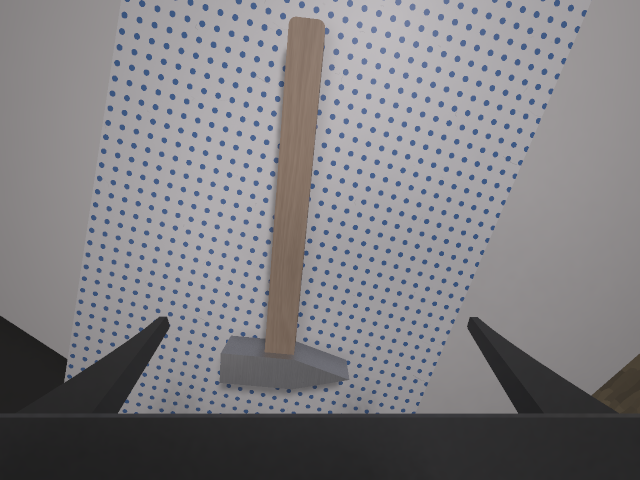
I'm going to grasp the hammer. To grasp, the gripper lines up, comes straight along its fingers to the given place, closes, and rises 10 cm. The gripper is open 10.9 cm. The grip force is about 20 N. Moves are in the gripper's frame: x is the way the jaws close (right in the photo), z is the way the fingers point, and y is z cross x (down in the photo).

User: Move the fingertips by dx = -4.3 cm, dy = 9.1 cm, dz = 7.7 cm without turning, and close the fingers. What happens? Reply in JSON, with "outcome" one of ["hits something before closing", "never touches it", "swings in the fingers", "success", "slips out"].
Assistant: {"outcome": "success"}

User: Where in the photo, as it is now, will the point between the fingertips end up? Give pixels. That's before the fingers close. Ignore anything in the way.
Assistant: (261, 343)

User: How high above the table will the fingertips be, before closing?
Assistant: 1.1 cm

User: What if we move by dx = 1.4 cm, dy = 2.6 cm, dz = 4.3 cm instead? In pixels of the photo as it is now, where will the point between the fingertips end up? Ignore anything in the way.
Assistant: (344, 303)

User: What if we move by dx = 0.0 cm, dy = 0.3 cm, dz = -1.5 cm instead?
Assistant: (318, 360)

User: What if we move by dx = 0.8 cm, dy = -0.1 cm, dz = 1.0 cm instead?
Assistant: (338, 301)

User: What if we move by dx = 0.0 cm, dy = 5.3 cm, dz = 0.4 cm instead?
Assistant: (318, 403)

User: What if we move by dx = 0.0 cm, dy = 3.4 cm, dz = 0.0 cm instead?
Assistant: (318, 384)

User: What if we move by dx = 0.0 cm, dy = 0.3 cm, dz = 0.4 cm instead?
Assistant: (318, 318)

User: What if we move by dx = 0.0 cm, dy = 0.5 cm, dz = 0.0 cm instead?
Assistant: (318, 332)

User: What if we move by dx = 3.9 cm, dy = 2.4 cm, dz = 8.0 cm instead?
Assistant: (378, 263)
